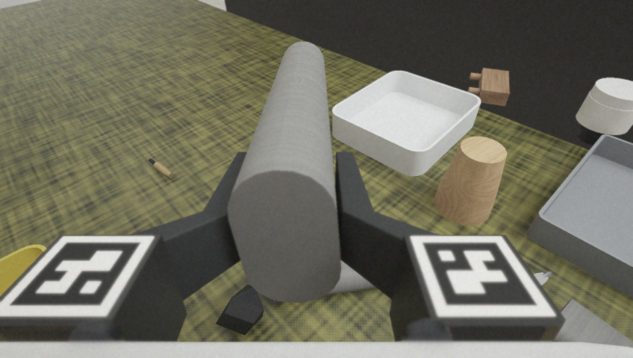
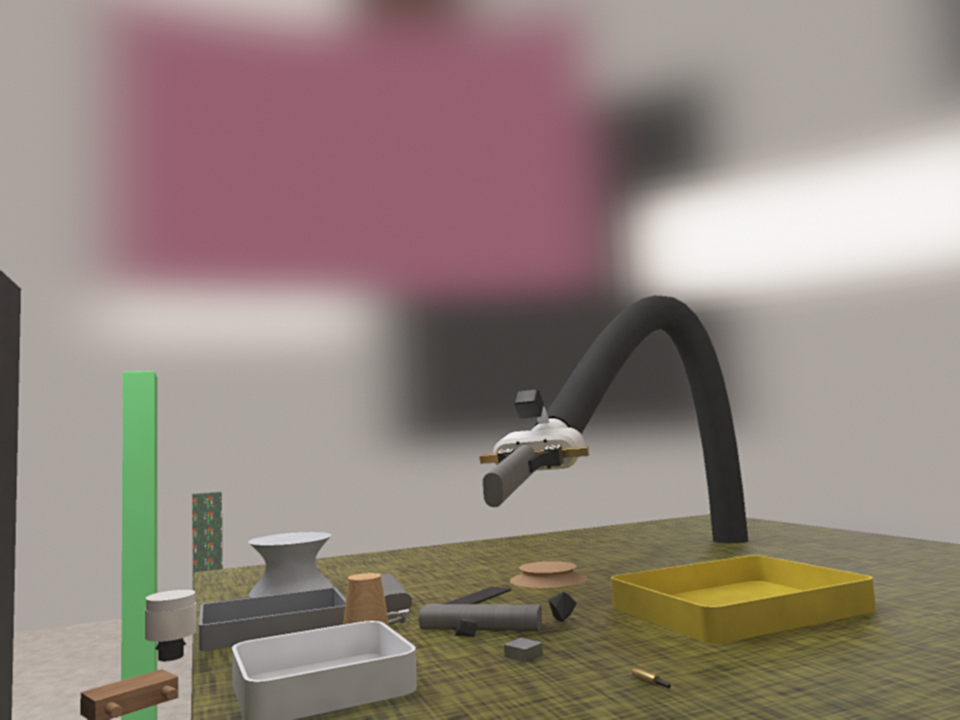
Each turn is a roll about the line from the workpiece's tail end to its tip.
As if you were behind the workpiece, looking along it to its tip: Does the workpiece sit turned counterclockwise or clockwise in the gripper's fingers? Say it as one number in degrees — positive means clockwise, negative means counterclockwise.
-5
